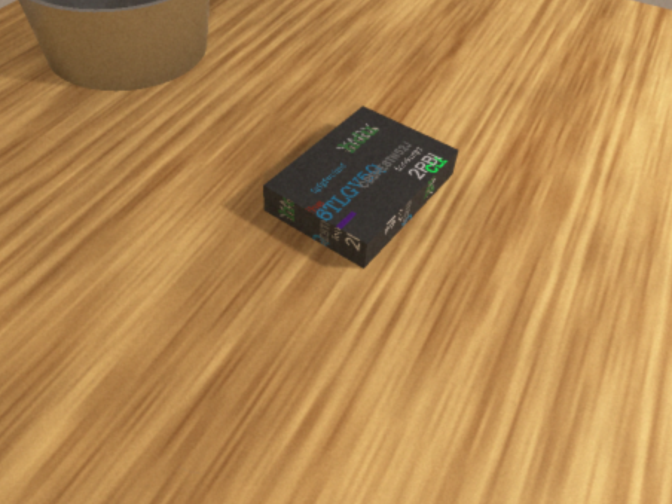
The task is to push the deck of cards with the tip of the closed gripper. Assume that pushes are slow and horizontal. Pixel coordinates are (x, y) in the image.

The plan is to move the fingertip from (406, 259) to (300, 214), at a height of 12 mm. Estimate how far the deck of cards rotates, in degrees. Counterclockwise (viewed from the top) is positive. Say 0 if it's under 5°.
-39

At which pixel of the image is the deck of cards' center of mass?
(363, 179)
